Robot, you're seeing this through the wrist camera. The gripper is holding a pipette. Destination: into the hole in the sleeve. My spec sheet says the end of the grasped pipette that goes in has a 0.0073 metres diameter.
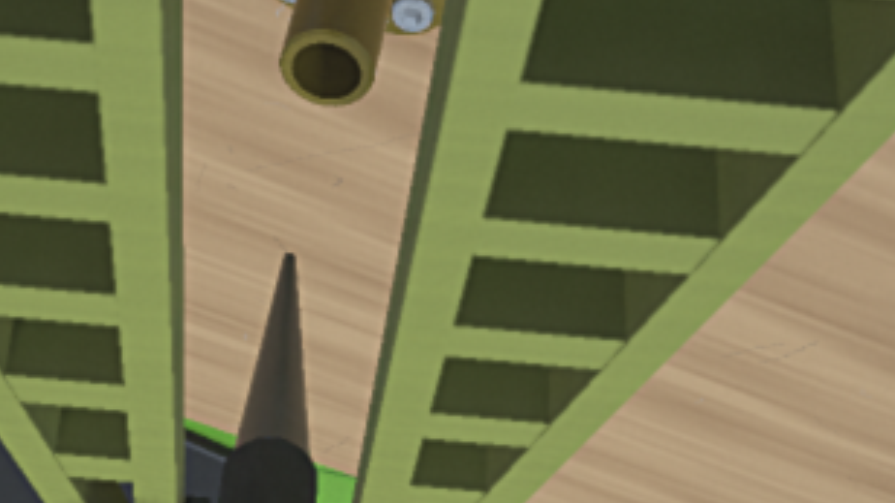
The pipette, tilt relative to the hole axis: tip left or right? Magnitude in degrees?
left, 4 degrees
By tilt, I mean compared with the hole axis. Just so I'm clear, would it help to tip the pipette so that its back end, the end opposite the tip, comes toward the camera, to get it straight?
No
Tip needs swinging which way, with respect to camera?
Toward the camera.
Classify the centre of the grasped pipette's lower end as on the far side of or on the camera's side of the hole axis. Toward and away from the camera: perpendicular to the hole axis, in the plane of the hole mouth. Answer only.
far side
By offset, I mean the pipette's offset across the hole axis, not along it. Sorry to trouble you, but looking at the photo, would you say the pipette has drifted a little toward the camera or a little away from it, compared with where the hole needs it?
away
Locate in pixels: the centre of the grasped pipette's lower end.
[289, 258]
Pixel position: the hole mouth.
[326, 71]
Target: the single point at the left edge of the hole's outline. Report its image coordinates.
[291, 62]
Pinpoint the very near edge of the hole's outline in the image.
[333, 44]
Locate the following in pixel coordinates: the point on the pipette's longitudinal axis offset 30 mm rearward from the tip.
[275, 417]
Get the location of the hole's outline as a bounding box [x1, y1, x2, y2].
[291, 42, 361, 99]
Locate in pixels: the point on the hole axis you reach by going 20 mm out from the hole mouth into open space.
[292, 206]
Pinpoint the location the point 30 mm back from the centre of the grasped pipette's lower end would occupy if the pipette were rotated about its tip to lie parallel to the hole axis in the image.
[232, 492]
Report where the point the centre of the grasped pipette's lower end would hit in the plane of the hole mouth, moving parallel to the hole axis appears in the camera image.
[326, 108]
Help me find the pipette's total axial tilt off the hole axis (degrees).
21 degrees
